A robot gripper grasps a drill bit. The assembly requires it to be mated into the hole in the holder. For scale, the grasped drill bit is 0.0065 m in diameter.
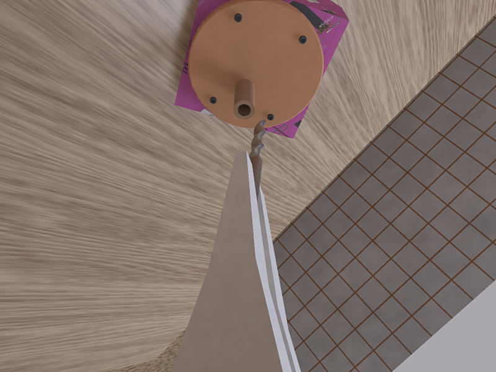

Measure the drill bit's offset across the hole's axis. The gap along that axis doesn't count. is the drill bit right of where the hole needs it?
yes

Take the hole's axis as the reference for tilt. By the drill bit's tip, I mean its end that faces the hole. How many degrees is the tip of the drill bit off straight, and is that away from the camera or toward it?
10.6°, away from the camera

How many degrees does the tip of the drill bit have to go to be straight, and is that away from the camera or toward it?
10.6°, toward the camera

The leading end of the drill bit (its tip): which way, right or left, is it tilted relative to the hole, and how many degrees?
Right, 4.7°

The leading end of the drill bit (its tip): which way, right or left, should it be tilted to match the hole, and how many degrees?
Left, 4.7°

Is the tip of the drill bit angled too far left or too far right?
Too far right

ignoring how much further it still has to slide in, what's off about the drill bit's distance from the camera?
it's too far

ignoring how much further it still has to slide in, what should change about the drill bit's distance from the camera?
make it closer

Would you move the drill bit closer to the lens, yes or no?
Yes
